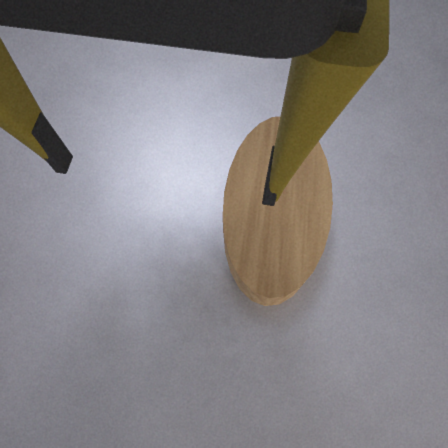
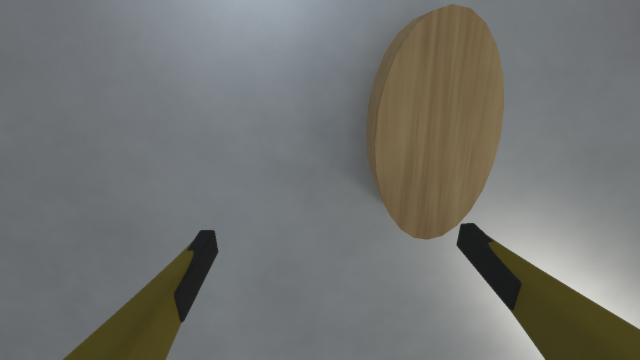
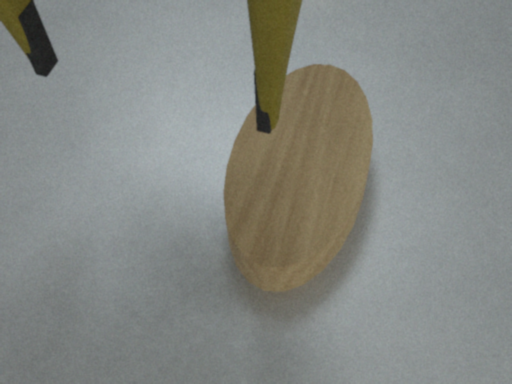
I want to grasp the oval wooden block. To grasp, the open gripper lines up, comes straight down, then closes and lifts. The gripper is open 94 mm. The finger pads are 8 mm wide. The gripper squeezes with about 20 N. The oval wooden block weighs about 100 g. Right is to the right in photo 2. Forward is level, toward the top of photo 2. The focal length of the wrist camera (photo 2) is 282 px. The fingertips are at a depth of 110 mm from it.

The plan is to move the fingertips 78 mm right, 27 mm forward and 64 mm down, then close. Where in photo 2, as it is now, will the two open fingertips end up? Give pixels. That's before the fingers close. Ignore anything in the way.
(384, 133) and (545, 131)

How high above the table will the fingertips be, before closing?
12 mm

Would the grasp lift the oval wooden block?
No.

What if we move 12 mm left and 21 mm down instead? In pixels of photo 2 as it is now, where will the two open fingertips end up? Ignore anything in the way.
(203, 215) and (409, 210)

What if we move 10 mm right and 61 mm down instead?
(266, 181) and (424, 178)
